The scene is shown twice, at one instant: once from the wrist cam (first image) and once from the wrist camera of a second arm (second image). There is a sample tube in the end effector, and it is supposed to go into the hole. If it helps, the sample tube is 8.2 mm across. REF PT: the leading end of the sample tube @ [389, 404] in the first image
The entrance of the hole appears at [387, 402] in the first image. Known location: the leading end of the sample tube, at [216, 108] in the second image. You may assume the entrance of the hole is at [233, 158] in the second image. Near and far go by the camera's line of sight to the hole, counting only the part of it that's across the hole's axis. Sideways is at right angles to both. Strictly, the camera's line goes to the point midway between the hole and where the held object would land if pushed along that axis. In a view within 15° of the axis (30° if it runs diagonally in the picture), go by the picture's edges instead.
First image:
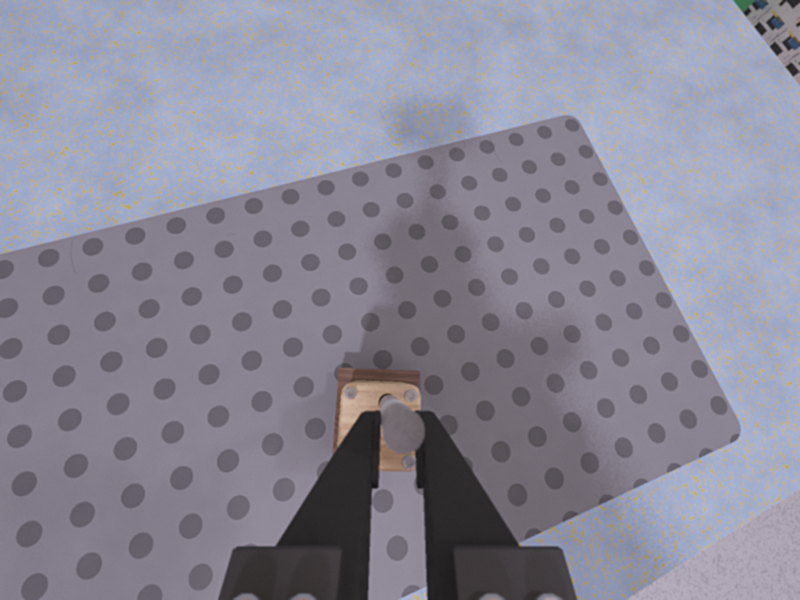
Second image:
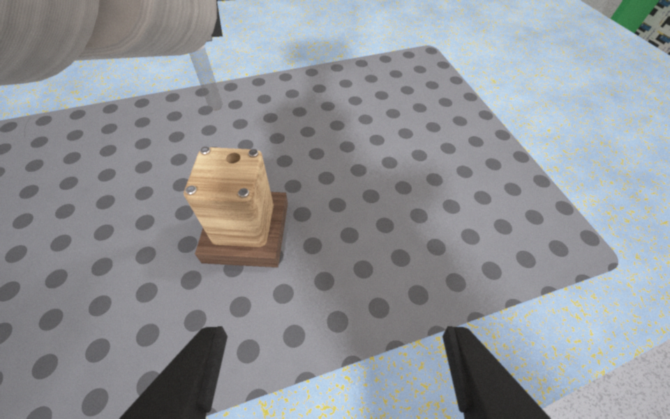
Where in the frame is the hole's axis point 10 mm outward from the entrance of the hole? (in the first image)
[388, 404]

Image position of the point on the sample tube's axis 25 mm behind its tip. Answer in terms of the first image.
[391, 409]

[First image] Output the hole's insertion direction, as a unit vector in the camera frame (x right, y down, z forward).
[-0.08, 0.22, 0.97]

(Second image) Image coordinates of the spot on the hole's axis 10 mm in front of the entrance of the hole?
[229, 147]

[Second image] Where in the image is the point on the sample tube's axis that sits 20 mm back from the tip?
[206, 78]

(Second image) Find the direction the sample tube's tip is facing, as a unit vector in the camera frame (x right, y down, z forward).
[0.00, 0.58, 0.82]

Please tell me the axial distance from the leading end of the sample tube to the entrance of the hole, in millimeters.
39 mm

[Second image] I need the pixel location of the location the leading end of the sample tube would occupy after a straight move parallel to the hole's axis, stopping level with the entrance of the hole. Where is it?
[232, 155]

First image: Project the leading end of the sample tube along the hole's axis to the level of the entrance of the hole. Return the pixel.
[385, 397]

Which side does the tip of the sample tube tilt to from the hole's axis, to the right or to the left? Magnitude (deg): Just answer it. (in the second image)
0 degrees

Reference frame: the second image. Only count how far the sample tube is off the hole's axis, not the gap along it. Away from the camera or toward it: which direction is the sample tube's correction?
Toward the camera.

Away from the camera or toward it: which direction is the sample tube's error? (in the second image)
Away from the camera.

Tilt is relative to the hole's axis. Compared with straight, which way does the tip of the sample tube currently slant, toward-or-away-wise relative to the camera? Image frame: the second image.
Toward the camera

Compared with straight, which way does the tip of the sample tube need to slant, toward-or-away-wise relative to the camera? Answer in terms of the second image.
Away from the camera
